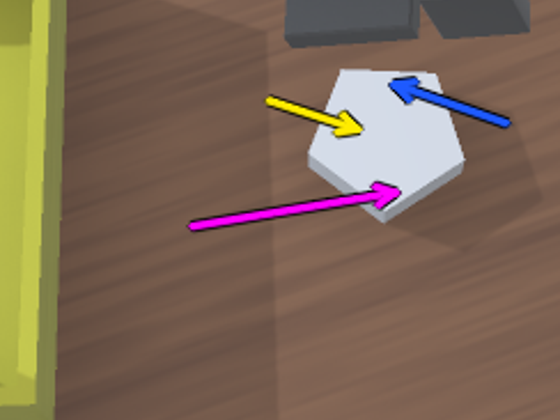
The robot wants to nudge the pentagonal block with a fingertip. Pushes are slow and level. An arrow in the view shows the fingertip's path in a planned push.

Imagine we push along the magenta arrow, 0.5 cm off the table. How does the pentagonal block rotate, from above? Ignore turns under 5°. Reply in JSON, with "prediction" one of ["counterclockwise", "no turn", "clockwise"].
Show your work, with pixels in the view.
The push goes from [192, 226] to [395, 192].
In the view, it goes mostly right.
The center of mass is at [386, 139].
The push's line passes below the center of mass.
Pushing right, below the center of mass, turns it counterclockwise.
Answer: {"prediction": "counterclockwise"}
